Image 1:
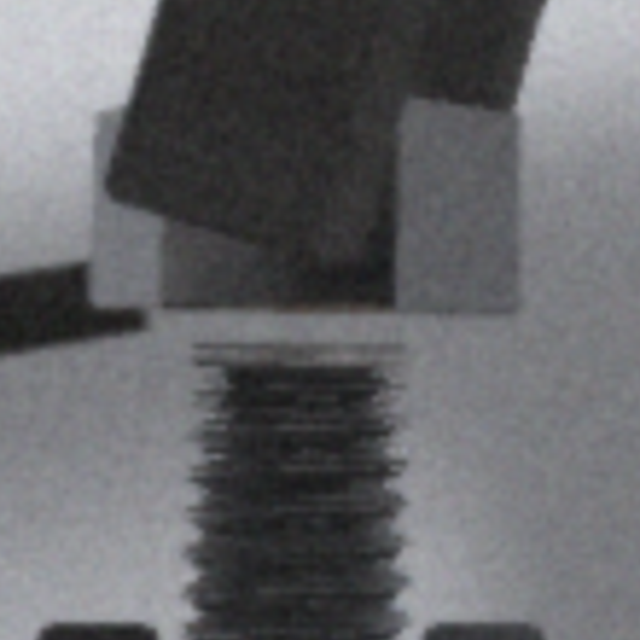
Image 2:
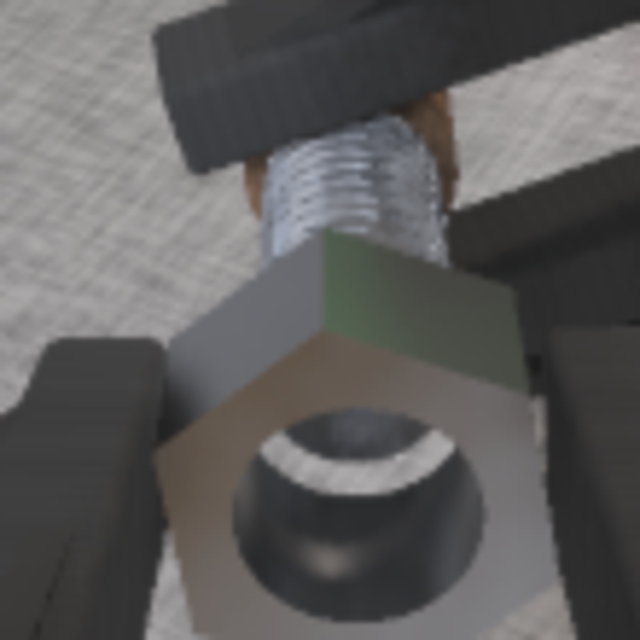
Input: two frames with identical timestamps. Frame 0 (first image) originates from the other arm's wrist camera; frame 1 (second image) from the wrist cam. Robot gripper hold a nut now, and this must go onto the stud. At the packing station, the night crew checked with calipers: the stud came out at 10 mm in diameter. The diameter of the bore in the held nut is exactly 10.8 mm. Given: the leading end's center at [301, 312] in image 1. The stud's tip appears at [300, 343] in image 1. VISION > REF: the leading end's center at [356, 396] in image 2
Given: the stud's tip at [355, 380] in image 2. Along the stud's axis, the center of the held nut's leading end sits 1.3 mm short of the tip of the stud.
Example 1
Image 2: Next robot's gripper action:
It's lined up and straight, so push it straight on.
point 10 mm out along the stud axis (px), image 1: [304, 108]
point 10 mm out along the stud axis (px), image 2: [358, 520]
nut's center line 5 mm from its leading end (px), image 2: [357, 465]
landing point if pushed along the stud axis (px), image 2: [355, 380]
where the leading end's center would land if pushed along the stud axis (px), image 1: [300, 343]
